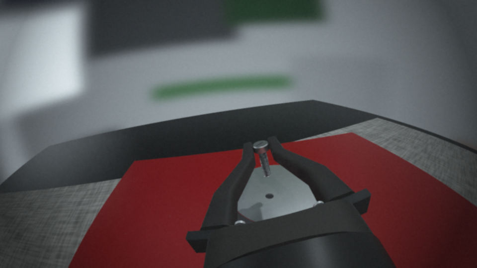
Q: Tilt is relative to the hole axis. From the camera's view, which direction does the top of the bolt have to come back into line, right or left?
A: Right

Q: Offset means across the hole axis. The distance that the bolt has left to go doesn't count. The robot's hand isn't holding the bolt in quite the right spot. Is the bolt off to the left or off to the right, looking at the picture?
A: It's off to the left.
